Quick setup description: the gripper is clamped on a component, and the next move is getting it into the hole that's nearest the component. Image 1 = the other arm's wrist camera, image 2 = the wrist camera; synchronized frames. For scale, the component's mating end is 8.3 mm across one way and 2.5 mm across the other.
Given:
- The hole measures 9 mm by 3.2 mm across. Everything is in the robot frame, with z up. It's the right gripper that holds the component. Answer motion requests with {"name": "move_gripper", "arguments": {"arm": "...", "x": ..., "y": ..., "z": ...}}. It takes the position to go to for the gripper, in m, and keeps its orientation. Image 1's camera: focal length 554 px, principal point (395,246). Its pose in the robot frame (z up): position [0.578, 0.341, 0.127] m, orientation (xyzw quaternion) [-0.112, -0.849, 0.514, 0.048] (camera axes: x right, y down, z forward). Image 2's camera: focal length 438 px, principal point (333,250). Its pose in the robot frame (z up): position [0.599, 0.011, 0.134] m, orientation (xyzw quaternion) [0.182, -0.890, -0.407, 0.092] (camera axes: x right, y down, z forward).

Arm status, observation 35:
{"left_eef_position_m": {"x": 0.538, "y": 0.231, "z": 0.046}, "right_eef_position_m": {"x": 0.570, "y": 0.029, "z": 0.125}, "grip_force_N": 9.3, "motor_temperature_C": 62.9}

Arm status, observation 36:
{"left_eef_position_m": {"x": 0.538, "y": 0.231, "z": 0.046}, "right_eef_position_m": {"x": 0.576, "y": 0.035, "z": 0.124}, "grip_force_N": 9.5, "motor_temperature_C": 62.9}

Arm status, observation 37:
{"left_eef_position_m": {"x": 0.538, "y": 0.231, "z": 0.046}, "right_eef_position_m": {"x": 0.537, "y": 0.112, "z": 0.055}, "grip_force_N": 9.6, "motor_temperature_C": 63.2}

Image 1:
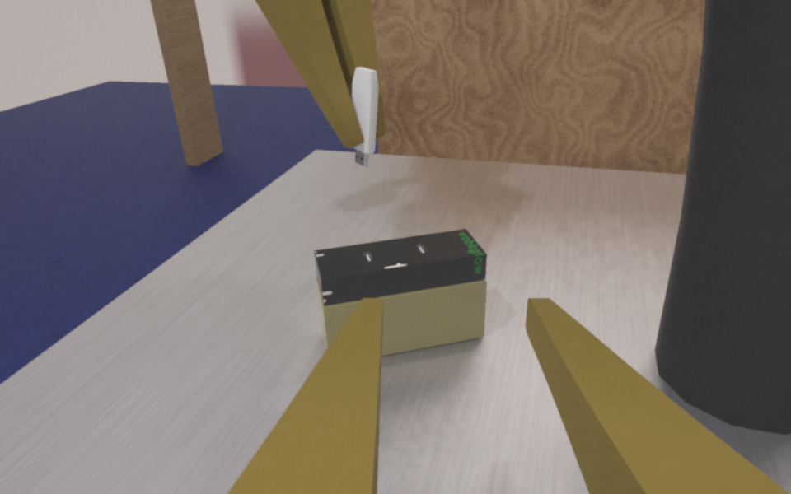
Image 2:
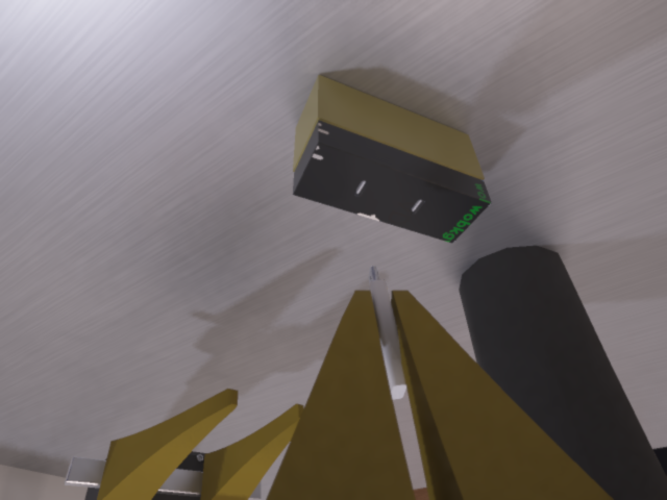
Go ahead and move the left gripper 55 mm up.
{"name": "move_gripper", "arguments": {"arm": "left", "x": 0.538, "y": 0.231, "z": 0.101}}
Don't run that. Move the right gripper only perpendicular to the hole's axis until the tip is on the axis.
{"name": "move_gripper", "arguments": {"arm": "right", "x": 0.537, "y": 0.115, "z": 0.055}}
